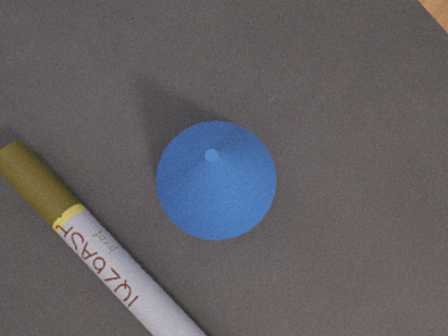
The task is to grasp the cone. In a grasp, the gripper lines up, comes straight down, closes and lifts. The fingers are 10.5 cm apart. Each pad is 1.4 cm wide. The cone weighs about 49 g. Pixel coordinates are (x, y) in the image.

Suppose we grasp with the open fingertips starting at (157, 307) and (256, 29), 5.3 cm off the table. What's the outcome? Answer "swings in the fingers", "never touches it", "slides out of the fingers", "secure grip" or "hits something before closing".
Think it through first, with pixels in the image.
Way in: clear.
The fingers overlap it by 0.7 cm from their tips.
Width at the pads: 0.9 cm
Once gripped, the pads press on it about 25° from head-on.
Weight: about 49 g
Center of mass: (215, 174), 0.0 cm horizontally from the middle of where it's gripped
The pads can hold that.
Answer: secure grip
